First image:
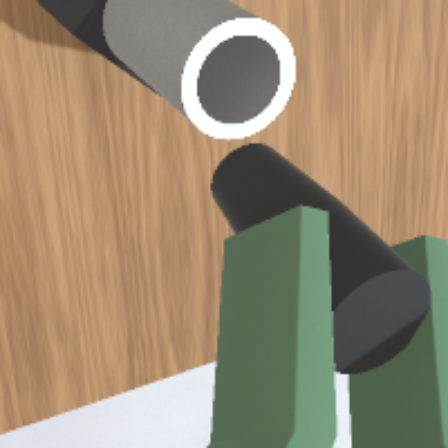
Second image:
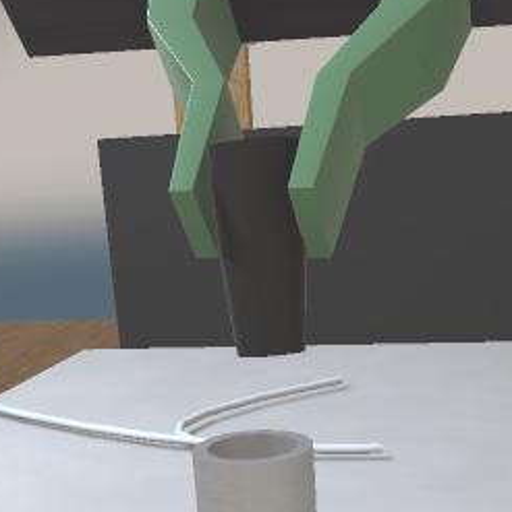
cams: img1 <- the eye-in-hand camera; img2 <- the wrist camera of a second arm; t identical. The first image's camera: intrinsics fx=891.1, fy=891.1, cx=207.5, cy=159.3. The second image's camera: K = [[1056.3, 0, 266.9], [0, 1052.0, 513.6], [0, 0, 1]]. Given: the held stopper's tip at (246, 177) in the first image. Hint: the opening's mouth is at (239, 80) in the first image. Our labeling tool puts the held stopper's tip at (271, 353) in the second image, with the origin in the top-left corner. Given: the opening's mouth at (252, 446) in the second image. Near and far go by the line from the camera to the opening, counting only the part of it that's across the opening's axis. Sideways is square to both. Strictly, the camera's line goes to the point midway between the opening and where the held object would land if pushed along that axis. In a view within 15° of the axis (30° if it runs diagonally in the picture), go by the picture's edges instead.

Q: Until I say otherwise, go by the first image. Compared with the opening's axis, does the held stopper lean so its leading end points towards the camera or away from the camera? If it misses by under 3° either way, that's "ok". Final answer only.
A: towards
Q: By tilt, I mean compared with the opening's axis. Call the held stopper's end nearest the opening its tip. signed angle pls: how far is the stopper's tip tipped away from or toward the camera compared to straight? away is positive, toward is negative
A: -5°
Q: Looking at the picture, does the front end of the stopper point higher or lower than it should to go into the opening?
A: higher
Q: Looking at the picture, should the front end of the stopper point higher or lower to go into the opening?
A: lower
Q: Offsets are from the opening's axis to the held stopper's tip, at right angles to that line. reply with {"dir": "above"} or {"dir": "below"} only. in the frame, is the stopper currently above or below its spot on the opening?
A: {"dir": "below"}
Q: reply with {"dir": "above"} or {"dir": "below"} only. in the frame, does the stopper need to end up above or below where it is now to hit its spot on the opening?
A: {"dir": "above"}
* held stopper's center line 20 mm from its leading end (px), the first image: (315, 254)
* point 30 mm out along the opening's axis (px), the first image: (341, 151)
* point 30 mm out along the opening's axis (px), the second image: (239, 263)
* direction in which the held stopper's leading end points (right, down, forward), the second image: [0.09, 0.97, 0.22]
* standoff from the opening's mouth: 13.3 mm
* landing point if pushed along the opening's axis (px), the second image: (276, 427)
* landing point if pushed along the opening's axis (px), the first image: (209, 144)
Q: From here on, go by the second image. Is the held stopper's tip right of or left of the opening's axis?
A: right
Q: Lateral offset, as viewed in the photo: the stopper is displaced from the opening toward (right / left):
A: Right
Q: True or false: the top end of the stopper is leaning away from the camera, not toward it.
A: True
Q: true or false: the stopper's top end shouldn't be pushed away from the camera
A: true
